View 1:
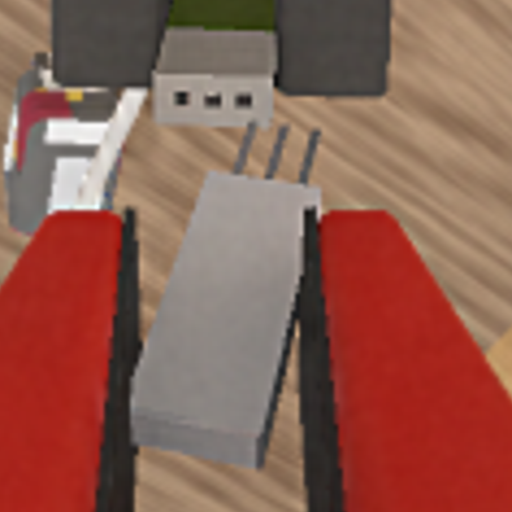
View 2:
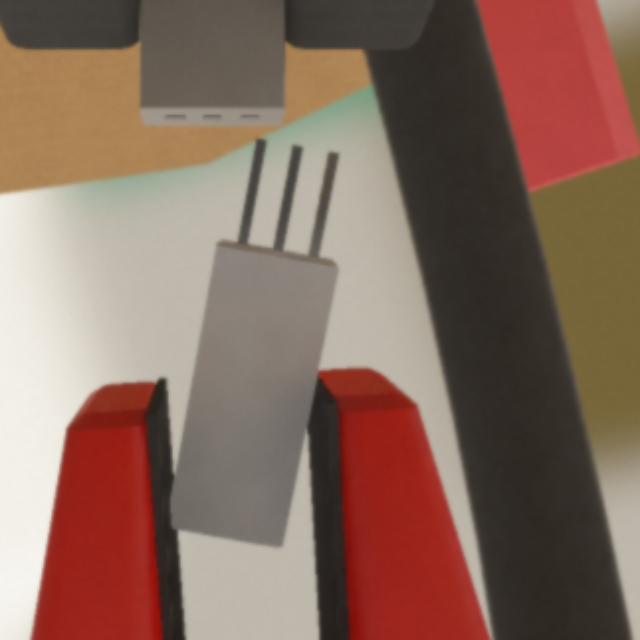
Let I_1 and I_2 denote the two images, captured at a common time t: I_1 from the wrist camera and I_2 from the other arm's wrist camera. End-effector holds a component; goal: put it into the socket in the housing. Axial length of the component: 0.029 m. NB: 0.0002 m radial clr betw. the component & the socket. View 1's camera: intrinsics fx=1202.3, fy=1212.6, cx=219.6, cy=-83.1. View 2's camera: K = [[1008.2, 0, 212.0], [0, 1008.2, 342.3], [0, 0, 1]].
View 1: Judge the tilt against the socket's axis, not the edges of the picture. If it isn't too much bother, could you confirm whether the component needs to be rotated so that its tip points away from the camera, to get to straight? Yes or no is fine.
Yes
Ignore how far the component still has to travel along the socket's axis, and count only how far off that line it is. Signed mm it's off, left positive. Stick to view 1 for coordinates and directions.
-6 mm
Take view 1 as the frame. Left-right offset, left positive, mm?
-6 mm
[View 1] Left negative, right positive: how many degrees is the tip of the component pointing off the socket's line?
10°
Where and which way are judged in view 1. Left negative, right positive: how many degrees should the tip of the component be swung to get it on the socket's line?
-10°
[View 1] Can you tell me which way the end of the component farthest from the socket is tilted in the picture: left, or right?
Left
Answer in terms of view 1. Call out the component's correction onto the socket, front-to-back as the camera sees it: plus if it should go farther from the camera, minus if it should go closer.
-1 mm
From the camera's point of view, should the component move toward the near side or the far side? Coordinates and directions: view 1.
Toward the near side.
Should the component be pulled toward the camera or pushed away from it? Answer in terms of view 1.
pulled
